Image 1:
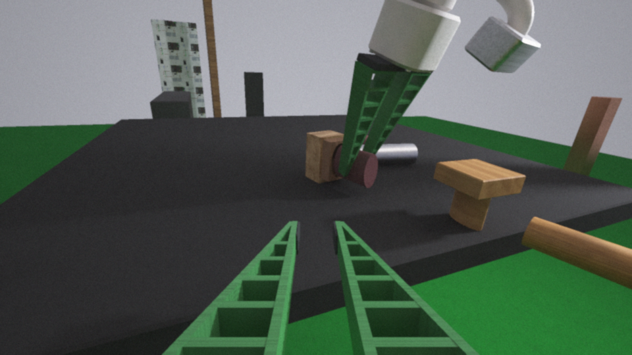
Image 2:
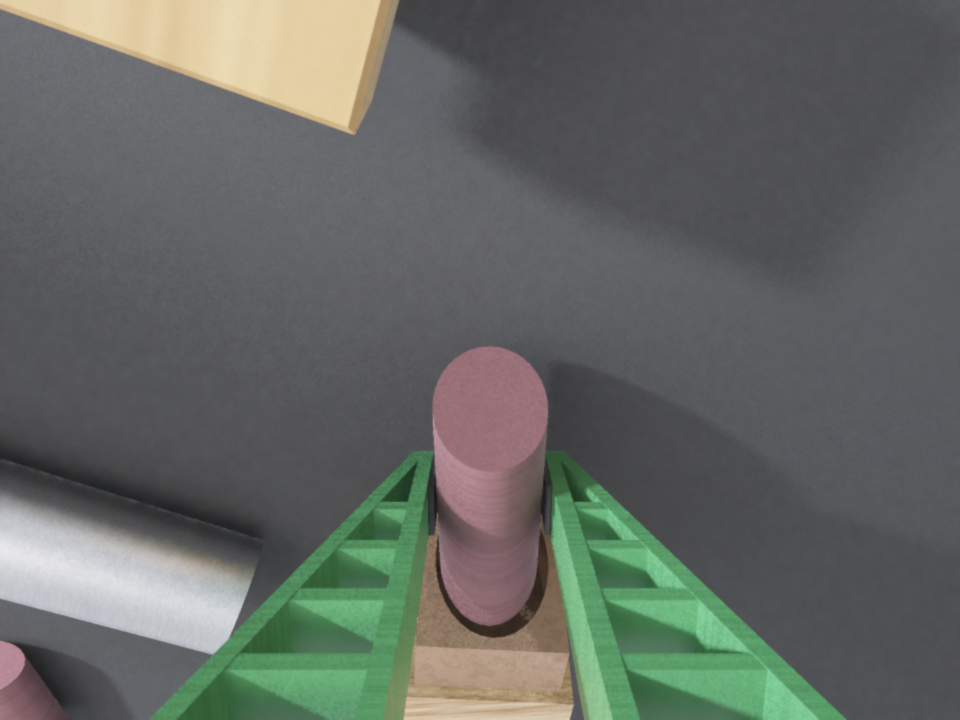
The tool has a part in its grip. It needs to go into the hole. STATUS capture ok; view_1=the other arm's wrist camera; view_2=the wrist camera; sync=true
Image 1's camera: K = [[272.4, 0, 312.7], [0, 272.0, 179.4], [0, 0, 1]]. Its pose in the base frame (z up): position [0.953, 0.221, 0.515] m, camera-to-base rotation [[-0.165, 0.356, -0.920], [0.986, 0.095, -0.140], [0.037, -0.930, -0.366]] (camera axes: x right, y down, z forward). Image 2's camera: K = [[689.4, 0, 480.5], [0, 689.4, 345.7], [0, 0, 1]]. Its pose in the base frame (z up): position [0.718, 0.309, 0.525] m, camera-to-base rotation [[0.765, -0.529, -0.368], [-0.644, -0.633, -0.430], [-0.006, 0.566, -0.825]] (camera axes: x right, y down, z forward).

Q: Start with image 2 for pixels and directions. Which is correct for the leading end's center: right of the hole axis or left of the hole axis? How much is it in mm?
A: 0.9 mm left
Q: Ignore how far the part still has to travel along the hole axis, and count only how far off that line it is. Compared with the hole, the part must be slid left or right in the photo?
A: Right
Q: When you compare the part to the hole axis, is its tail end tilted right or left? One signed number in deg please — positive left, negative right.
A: 4.2
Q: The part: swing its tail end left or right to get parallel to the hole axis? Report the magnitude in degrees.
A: 4.2 deg right
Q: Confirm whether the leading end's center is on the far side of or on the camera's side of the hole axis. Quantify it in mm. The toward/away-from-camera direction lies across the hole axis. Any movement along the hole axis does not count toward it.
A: 0.2 mm to the far side
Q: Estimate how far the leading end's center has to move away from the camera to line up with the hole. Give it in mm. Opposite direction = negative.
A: -0.2
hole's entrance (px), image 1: (339, 160)
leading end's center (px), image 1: (341, 160)
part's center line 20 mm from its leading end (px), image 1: (353, 165)
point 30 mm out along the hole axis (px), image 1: (357, 167)
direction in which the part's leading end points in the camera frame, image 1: [-0.65, -0.30, 0.70]
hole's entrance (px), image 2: (491, 555)
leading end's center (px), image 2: (488, 551)
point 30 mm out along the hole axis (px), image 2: (503, 465)
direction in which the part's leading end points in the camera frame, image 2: [0.00, 0.82, 0.57]
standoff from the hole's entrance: 1.0 mm
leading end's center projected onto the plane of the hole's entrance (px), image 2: (488, 554)
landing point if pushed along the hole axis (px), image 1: (340, 160)
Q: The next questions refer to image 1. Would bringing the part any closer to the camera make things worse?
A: No
